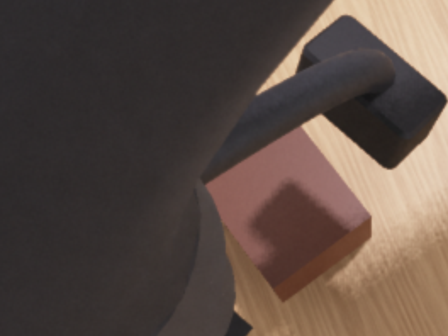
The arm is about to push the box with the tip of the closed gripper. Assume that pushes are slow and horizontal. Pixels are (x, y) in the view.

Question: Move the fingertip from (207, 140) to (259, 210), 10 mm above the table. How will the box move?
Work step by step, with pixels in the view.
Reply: In the view, it goes mostly down.
The center of mass is at (286, 209). Projected to the push's height, it's at (288, 216).
The push's line passes left of the center of mass.
Pushing down, left of the center of mass, turns it counterclockwise.
Answer: It slides, and turns counterclockwise by about 10° (seen from above).
